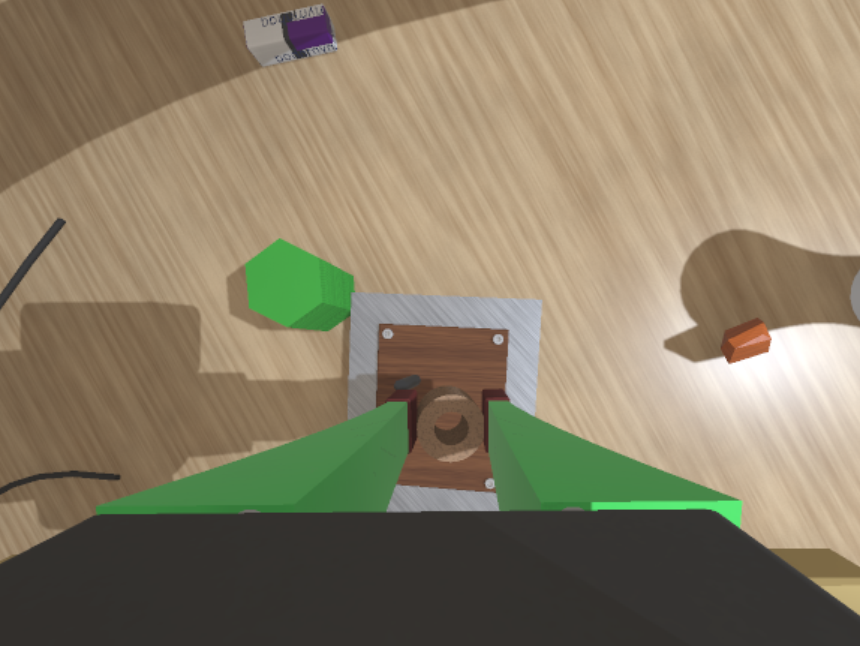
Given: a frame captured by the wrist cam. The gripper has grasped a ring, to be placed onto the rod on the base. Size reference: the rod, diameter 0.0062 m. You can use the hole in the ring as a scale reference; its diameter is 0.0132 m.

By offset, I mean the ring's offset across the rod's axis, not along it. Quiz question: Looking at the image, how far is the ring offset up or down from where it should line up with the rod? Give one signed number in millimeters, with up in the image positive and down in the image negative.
-12 mm
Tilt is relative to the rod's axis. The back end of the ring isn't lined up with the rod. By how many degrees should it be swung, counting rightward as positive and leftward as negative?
-12°
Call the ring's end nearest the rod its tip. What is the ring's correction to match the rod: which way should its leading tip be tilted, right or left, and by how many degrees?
Right, 12 degrees
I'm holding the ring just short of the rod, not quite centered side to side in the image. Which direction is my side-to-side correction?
Leftward.
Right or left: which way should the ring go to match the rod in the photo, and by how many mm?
Left, 21 mm
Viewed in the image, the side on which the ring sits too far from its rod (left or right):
Right
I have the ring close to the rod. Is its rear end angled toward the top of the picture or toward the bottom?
Bottom
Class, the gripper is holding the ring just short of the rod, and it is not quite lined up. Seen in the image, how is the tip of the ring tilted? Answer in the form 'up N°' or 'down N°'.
up 3°
